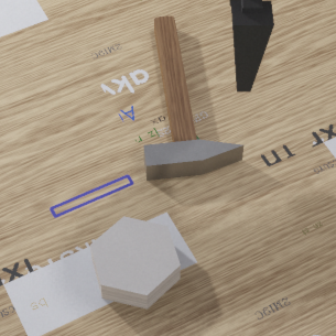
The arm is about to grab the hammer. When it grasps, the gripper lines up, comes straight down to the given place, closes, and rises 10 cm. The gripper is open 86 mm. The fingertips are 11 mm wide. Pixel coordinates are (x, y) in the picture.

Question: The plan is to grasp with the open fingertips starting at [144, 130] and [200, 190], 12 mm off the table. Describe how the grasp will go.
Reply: It's held firmly, and lifts cleanly.
